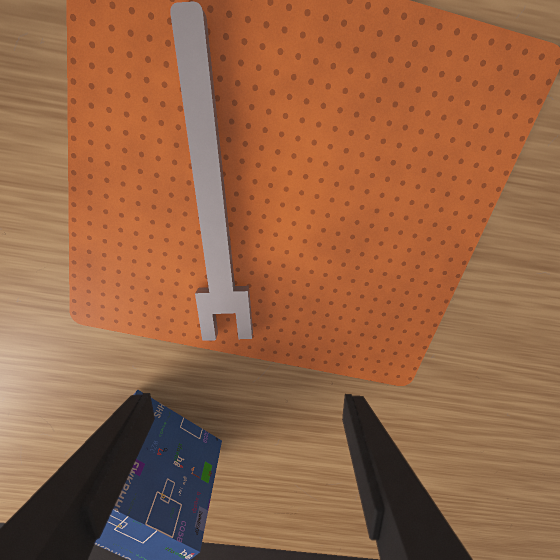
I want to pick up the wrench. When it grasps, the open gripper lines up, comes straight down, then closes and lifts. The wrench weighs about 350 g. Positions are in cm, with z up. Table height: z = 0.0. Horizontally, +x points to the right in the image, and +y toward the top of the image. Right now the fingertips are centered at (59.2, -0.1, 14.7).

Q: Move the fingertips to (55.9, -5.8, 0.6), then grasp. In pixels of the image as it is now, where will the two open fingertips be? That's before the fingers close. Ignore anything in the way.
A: (186, 332) and (264, 332)

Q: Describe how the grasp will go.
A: It swings in the fingers, since they grip too far from its center of mass.
